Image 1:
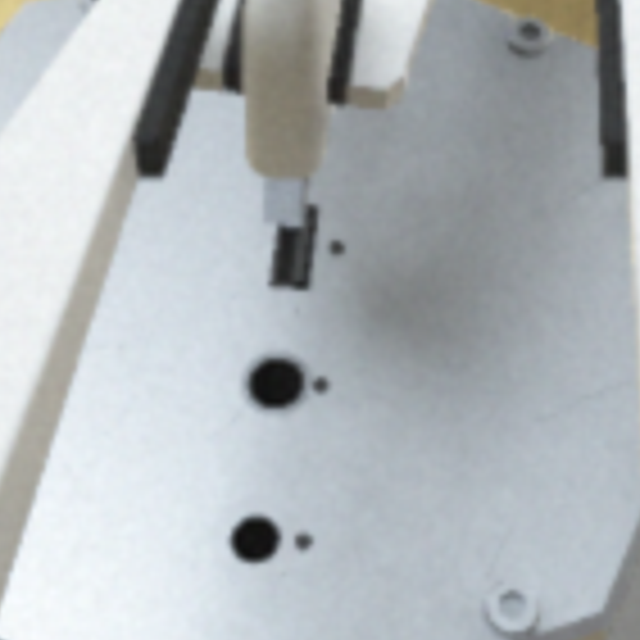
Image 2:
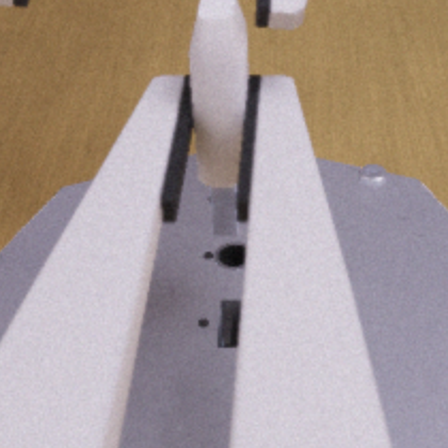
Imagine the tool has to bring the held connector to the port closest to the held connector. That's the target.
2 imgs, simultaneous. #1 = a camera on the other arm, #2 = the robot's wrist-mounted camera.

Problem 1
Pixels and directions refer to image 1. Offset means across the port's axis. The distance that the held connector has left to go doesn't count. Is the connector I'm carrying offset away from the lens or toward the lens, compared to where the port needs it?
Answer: It's offset toward the lens.
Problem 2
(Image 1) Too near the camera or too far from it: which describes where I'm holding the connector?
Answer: Too near the camera.
